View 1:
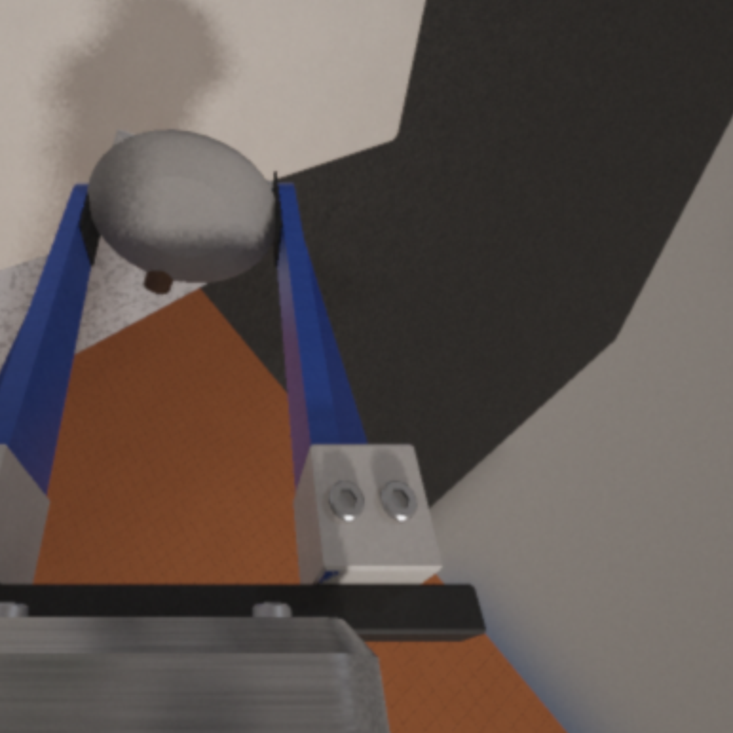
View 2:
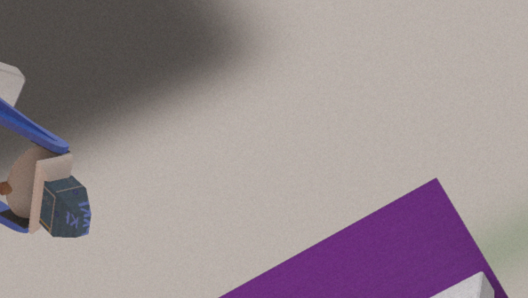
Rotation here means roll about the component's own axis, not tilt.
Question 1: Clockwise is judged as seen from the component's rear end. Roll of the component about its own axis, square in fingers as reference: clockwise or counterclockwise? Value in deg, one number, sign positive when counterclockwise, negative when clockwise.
-19
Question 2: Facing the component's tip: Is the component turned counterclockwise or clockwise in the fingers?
counterclockwise
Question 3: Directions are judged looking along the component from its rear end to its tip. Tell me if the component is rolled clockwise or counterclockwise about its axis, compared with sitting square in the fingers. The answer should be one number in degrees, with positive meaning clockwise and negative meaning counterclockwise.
+19
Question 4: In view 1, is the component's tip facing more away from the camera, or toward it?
away
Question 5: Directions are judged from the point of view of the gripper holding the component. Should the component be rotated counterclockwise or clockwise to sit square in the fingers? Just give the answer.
counterclockwise
